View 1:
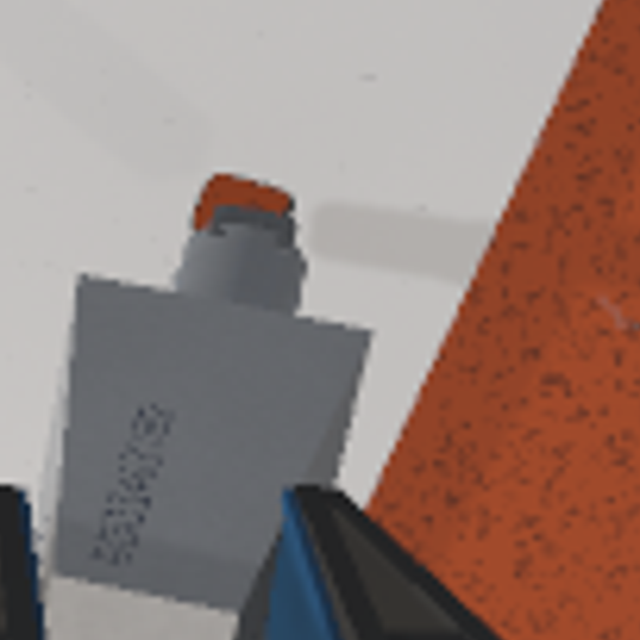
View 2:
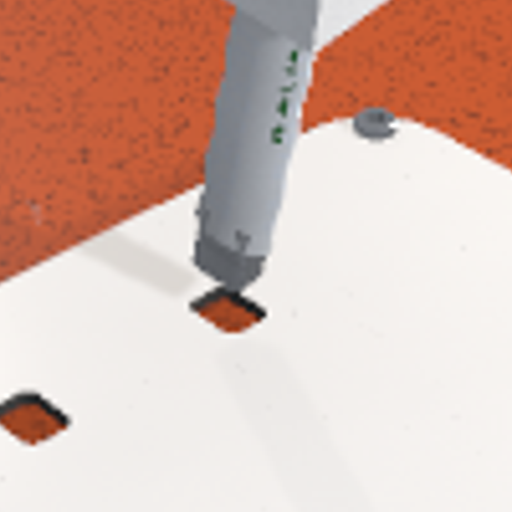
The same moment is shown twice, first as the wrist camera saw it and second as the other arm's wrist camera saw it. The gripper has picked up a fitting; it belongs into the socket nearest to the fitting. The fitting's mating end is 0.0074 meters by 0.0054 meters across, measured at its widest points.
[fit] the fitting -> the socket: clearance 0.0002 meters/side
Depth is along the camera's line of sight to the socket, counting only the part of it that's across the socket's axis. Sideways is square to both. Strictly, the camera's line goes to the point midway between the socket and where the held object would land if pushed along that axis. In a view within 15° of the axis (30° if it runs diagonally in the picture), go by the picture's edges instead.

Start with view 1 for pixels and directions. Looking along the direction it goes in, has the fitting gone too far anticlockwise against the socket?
Yes

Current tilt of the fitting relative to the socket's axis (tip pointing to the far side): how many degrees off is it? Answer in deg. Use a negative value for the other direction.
9.0

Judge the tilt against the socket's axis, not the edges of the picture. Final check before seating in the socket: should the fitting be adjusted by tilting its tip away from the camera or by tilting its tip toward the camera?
It should be adjusted by tilting its tip 9.0° toward the camera.

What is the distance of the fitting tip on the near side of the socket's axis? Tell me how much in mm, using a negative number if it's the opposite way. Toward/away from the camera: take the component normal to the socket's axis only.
0.2

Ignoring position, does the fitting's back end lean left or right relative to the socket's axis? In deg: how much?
10.0° left
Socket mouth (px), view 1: (242, 214)
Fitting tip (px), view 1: (251, 238)
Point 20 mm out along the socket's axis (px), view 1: (274, 303)
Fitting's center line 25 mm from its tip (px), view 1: (224, 332)
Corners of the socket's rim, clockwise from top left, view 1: (212, 171), (296, 196), (271, 256), (188, 232)
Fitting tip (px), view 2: (227, 268)
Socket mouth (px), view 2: (228, 309)
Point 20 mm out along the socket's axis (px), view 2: (226, 165)
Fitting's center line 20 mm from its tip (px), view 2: (252, 141)
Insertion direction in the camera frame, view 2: [0.00, 0.83, 0.56]
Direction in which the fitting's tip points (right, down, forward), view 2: [-0.15, 0.71, 0.69]
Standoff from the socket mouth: 6.1 mm
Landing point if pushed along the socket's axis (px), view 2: (227, 310)
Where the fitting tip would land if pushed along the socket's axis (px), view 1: (242, 212)
